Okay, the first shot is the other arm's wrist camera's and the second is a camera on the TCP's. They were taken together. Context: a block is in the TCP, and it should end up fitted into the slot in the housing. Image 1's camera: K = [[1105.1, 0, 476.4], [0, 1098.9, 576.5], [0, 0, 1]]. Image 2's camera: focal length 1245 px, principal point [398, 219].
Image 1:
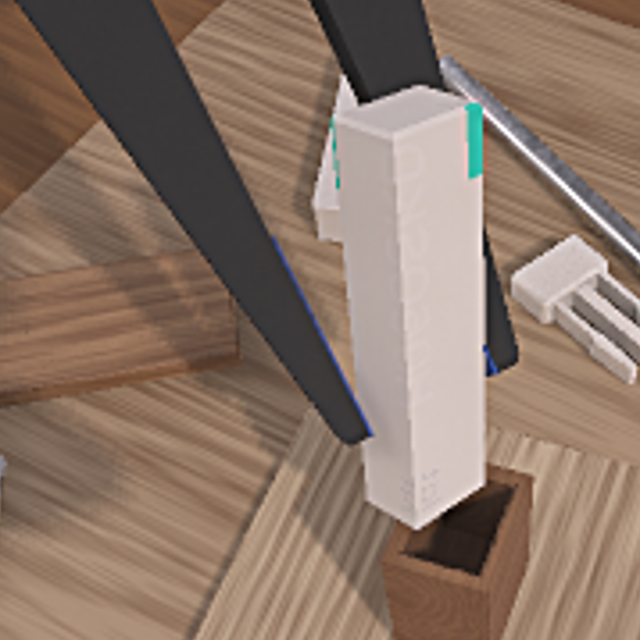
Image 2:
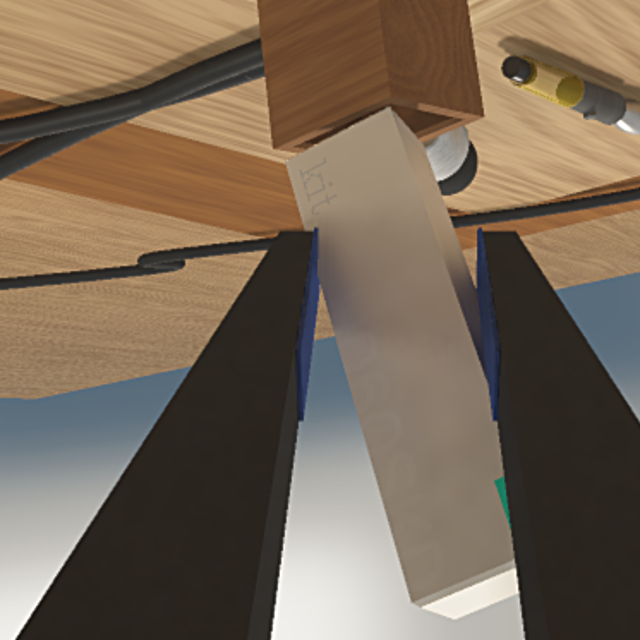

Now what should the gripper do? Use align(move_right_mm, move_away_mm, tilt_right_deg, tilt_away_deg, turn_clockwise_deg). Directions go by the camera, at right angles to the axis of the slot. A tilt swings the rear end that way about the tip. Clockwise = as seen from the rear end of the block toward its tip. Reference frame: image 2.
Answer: align(4.2, 5.3, -9, 19, -23)

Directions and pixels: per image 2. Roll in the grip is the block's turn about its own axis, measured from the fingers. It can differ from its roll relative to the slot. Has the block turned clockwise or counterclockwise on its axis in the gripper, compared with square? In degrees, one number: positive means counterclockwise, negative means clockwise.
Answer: 25

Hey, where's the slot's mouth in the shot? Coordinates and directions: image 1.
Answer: [458, 517]

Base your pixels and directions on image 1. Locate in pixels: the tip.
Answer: [426, 495]

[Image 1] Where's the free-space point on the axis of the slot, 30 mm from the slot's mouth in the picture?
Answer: [454, 430]

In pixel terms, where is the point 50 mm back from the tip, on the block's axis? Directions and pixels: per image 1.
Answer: [414, 258]

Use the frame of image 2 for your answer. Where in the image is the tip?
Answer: [354, 149]

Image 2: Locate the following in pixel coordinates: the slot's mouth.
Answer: [378, 133]

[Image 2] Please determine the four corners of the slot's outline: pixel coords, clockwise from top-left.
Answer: [299, 146], [390, 106], [457, 120], [367, 157]

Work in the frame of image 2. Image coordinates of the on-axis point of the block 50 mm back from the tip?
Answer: [443, 422]

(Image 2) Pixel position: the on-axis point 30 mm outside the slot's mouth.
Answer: [400, 308]

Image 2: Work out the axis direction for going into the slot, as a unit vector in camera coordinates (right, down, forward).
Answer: [-0.12, -0.96, 0.23]

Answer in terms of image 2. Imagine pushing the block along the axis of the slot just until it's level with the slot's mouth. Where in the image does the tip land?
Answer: [351, 126]

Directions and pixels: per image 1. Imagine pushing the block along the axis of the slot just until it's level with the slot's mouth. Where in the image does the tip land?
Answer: [427, 505]
